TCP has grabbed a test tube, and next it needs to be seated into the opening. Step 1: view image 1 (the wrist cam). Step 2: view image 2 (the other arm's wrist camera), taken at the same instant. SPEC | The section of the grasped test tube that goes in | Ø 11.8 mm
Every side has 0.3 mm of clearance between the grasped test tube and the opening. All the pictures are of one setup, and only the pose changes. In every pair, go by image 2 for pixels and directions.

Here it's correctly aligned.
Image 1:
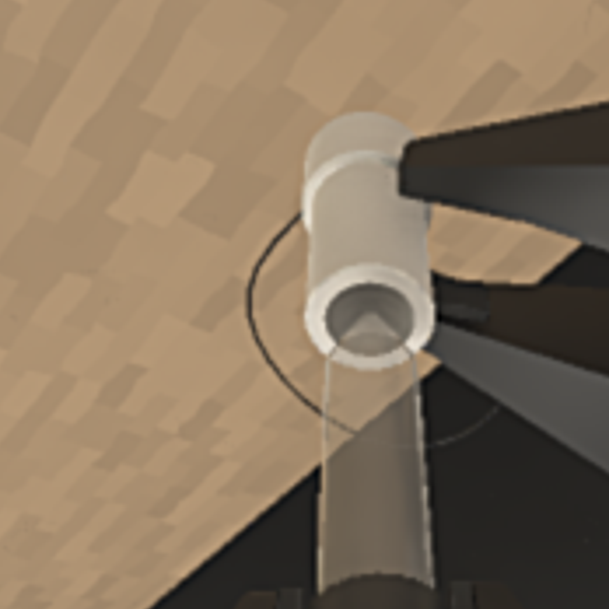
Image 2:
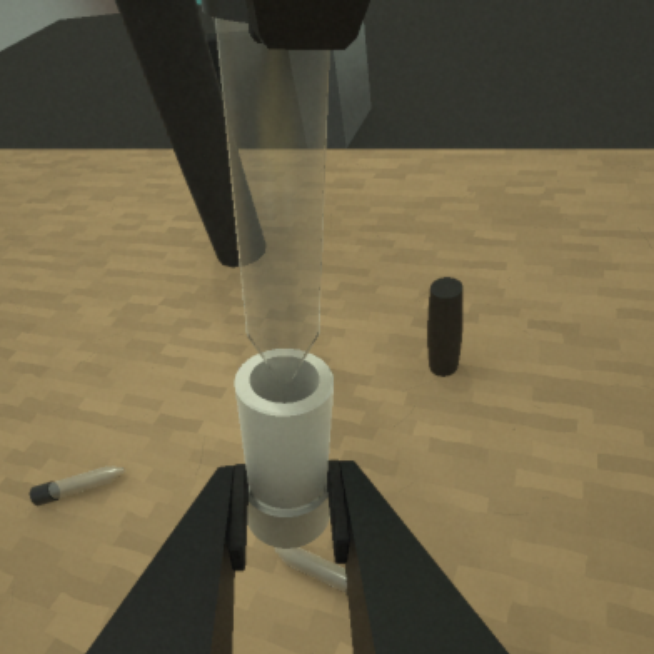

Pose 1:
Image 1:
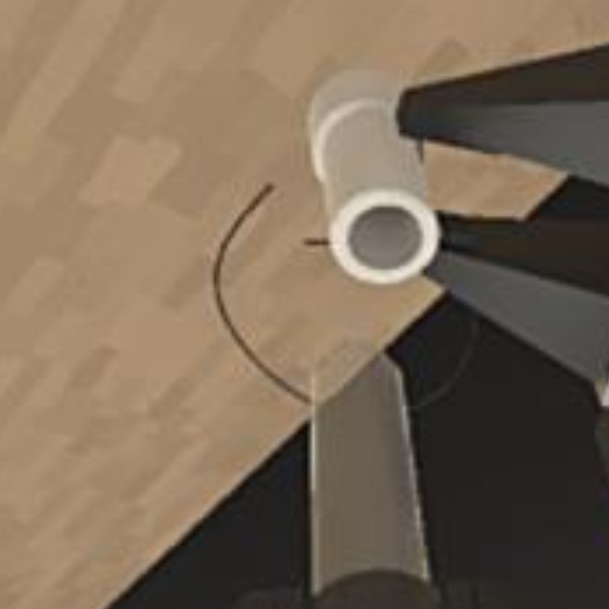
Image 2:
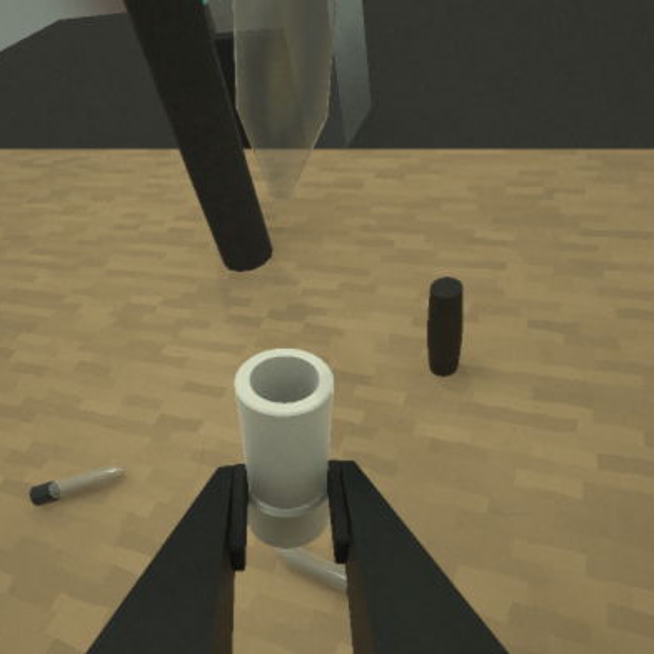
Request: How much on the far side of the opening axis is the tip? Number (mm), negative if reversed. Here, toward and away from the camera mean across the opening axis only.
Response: 7.7

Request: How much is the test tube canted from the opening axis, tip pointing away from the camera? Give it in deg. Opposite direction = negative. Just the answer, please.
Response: -3

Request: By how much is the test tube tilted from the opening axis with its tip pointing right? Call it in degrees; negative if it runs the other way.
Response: -3

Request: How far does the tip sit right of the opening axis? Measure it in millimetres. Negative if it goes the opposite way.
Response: 0.2

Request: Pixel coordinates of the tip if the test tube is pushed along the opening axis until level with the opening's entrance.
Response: (284, 350)

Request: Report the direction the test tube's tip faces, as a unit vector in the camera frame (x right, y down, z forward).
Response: [-0.11, 0.74, 0.67]

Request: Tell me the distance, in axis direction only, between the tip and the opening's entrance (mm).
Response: 29.3 mm

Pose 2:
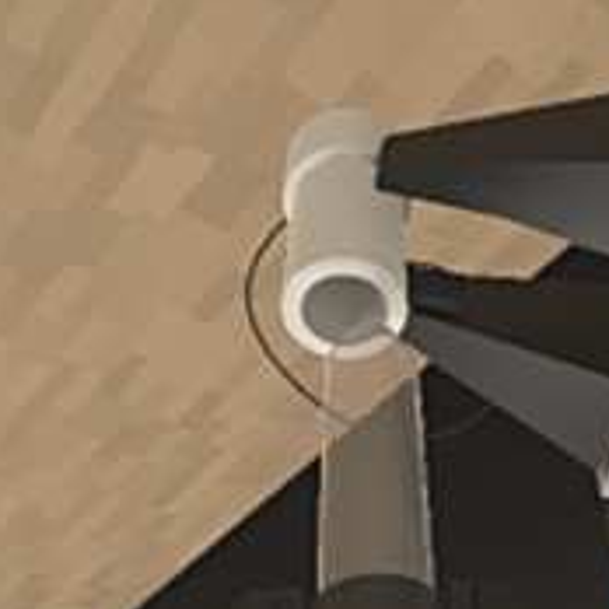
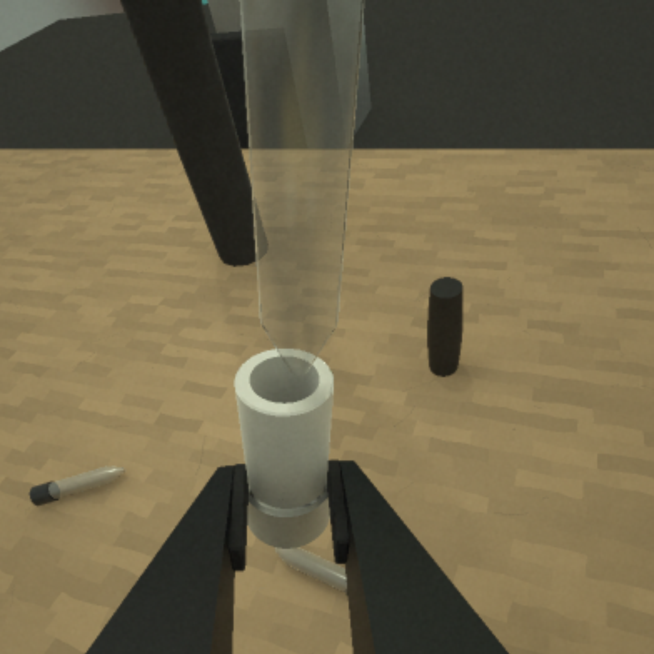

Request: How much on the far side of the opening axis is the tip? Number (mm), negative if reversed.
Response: -3.1

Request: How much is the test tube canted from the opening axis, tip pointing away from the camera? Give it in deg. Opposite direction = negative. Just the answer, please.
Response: 0

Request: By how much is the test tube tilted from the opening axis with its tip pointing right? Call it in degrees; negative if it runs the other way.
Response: -1

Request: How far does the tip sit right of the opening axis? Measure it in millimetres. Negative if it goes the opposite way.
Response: 2.4

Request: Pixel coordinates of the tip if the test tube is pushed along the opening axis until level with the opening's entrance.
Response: (298, 390)

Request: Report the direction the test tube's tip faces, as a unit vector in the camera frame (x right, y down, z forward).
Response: [-0.07, 0.70, 0.71]

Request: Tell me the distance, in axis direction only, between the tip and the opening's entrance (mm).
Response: 4.7 mm

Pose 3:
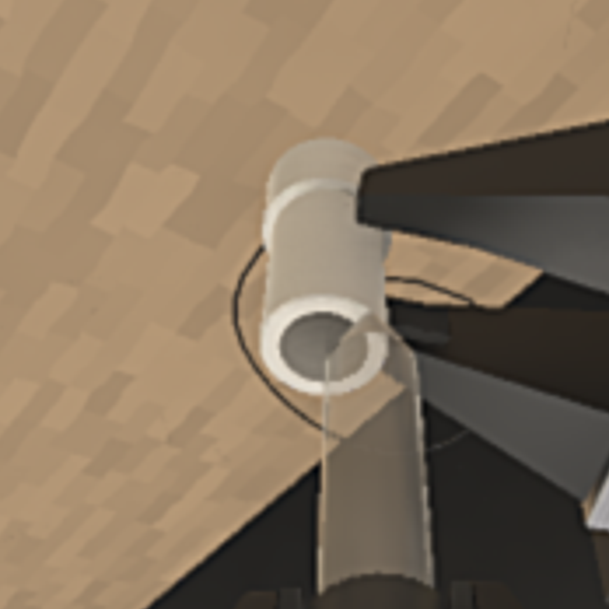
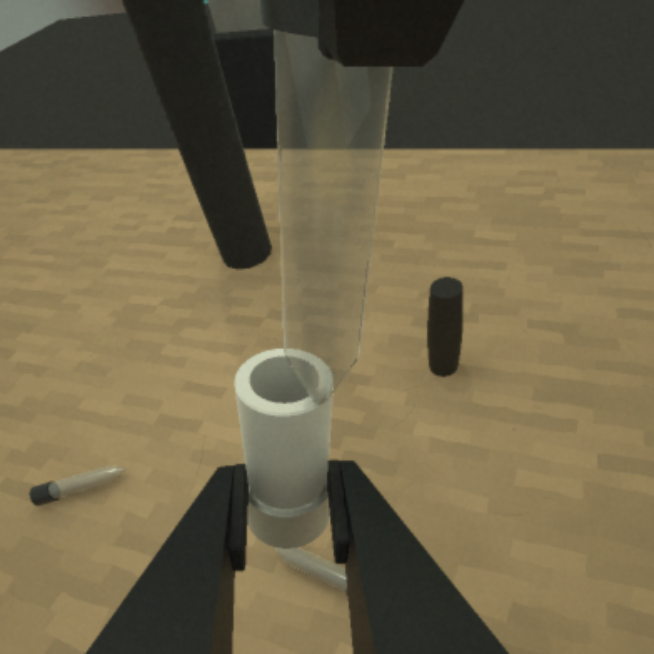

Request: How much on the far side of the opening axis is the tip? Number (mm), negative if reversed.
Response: -5.1

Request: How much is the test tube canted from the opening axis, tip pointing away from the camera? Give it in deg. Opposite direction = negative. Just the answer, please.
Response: 0

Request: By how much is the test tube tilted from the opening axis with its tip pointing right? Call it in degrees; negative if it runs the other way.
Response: 0

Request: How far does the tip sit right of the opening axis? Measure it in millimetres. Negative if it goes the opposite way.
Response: 6.2

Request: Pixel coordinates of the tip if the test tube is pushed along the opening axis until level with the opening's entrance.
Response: (319, 398)

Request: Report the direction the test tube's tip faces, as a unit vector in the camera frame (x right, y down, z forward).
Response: [-0.06, 0.70, 0.71]

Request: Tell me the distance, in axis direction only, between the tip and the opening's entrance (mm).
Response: 0.2 mm
